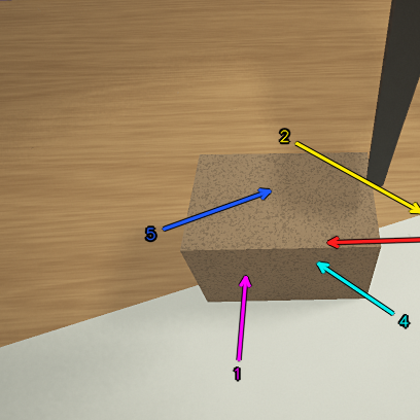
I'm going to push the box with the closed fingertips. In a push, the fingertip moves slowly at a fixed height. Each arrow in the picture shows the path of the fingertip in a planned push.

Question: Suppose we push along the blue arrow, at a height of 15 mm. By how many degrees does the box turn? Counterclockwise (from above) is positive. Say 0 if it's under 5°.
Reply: -30
